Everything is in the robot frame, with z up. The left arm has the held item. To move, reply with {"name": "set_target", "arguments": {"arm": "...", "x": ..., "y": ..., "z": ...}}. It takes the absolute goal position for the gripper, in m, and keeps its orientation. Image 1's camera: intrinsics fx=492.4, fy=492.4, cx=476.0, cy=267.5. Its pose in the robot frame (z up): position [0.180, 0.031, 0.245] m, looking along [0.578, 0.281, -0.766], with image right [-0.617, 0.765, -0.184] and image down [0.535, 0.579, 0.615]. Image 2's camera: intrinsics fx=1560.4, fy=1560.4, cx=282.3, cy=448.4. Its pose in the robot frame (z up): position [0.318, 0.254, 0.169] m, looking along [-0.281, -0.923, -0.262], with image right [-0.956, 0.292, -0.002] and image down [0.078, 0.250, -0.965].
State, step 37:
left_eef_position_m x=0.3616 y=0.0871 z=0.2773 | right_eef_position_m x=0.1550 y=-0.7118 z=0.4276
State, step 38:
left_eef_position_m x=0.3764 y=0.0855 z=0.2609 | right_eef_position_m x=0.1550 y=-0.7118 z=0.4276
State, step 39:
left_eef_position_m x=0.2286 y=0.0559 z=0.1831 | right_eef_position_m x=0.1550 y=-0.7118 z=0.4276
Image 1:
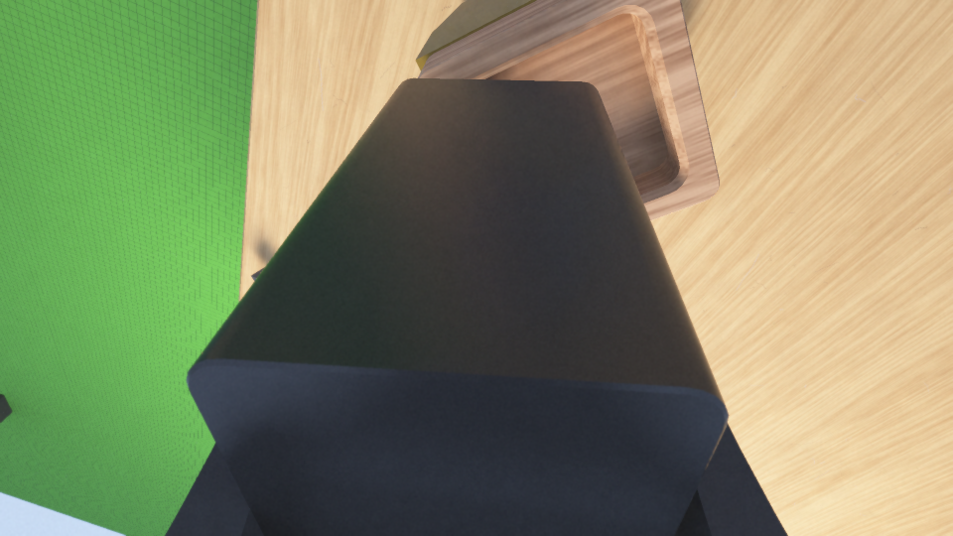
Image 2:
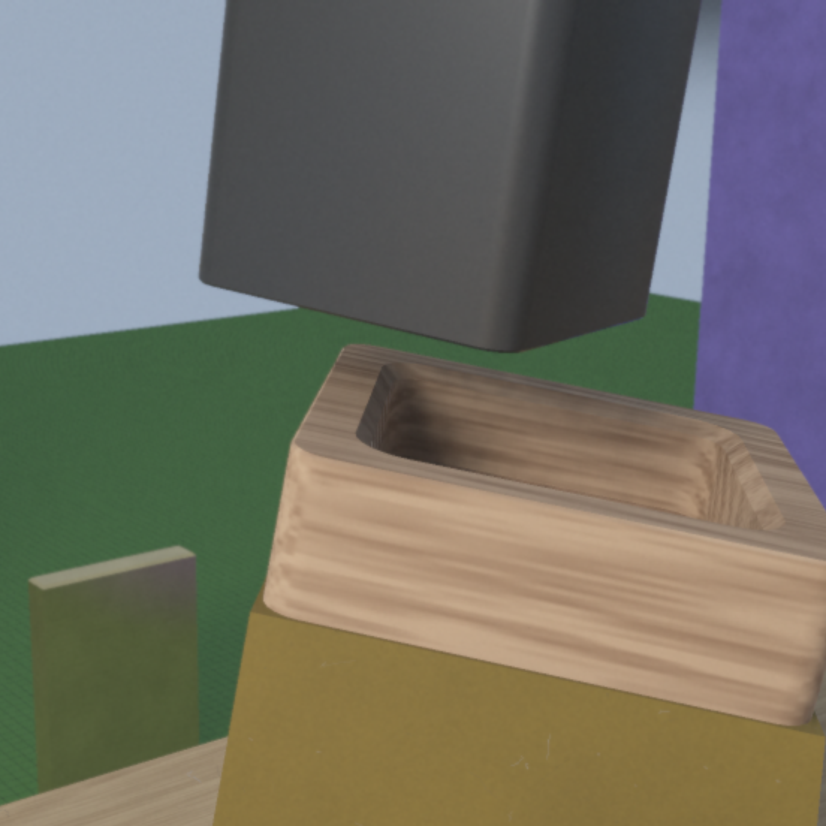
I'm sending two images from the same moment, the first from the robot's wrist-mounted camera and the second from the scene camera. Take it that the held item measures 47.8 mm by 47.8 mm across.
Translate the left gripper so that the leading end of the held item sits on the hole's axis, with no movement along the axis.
{"name": "set_target", "arguments": {"arm": "left", "x": 0.2115, "y": 0.0699, "z": 0.1793}}
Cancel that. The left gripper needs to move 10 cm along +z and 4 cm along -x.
{"name": "set_target", "arguments": {"arm": "left", "x": 0.1886, "y": 0.0559, "z": 0.2831}}
